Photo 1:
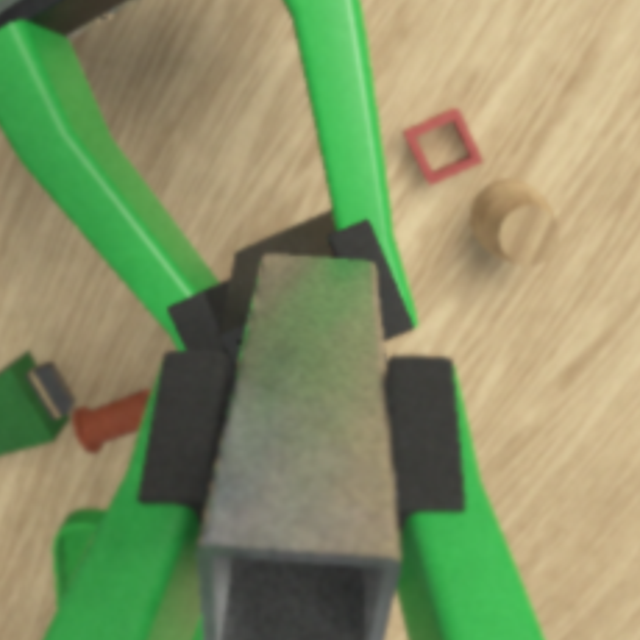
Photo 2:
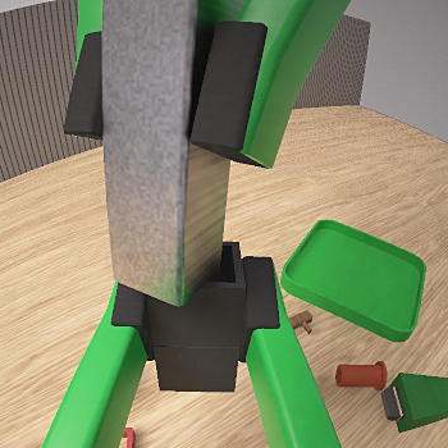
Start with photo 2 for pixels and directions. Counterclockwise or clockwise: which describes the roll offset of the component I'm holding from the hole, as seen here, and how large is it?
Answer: Clockwise, 28°.

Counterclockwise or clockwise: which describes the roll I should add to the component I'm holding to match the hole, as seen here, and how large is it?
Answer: Counterclockwise, 28°.

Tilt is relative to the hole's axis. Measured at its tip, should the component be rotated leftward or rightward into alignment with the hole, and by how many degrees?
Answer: Rightward, 3°

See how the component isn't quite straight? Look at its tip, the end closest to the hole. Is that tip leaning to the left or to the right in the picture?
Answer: Left

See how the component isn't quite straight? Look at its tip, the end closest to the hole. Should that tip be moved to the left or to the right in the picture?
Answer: Right

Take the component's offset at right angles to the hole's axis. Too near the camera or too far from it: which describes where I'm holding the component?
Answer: Too near the camera.

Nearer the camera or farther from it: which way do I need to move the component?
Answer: Farther from it.

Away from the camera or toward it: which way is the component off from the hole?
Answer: toward

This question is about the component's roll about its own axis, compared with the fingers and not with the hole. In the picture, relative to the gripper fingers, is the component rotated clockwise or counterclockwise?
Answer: It's rotated clockwise.

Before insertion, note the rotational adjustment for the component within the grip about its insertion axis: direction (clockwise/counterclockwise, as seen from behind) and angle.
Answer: Counterclockwise, 3°

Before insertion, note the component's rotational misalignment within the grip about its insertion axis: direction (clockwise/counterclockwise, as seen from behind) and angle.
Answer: Clockwise, 3°

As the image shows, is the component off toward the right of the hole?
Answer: No

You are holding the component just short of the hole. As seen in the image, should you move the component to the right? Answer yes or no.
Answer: Yes
